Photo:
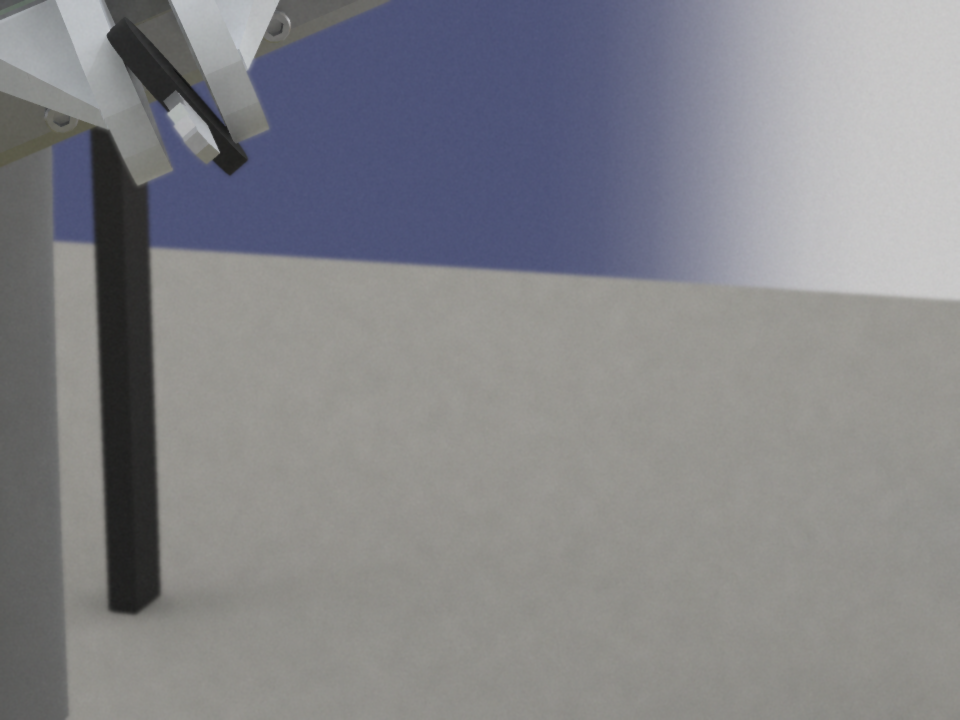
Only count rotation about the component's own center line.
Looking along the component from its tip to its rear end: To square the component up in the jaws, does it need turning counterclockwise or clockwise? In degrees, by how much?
clockwise, 18 deg
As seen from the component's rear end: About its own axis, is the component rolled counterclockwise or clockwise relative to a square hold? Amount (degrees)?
clockwise, 18 deg
